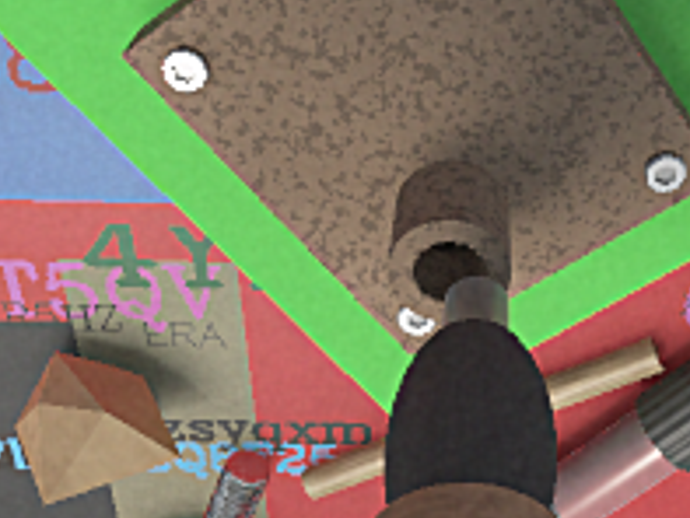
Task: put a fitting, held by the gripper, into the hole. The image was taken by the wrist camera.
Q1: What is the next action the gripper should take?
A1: Move the fitting 3 mm to the left and 3 mm nearer to the camera. Then guide it straight in.

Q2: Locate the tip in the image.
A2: [476, 301]

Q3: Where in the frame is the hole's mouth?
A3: [449, 273]

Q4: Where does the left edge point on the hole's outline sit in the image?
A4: [412, 272]

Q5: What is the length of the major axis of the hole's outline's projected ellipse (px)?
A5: 73 px

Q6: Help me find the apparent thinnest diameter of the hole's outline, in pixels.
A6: 59 px

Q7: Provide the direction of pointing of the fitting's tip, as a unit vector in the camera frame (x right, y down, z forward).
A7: [0.00, -0.58, 0.82]

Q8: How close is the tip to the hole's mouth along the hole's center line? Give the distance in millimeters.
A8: 2 mm

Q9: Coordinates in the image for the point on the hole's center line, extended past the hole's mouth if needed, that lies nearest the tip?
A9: [448, 281]

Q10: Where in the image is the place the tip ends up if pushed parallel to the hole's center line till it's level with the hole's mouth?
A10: [477, 293]

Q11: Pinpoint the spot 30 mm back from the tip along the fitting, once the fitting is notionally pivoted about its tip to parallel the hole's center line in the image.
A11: [474, 485]
